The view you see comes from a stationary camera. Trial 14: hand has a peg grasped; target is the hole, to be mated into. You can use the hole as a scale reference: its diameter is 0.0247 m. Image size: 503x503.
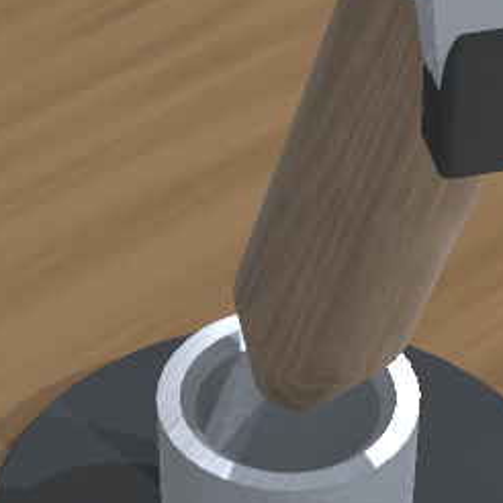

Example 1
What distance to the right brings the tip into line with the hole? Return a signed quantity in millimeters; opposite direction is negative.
-0.6
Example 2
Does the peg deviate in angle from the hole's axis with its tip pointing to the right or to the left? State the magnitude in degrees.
left, 15°
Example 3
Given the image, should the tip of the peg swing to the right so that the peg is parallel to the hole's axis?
yes
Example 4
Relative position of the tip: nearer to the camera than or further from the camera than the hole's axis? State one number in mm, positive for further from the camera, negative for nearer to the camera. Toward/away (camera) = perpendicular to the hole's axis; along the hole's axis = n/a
-0.3
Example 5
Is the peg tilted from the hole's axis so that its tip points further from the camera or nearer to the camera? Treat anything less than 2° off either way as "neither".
further
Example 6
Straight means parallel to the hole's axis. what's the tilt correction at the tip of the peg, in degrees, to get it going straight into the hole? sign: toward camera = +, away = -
+4°
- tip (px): (292,378)
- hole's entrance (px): (287,395)
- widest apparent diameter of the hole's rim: 186 px
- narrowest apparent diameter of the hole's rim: 129 px
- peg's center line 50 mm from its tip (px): (411,94)
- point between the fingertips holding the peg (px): (444,18)
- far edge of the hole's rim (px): (288,332)
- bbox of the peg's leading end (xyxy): [252, 347, 332, 410]
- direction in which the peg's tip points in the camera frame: [-0.23, 0.60, 0.77]
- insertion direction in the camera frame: [0.02, 0.67, 0.74]
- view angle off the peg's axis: 45°
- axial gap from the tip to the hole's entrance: 3.3 mm
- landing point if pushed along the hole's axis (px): (292,396)
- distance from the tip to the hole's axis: 0.6 mm
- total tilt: 16°
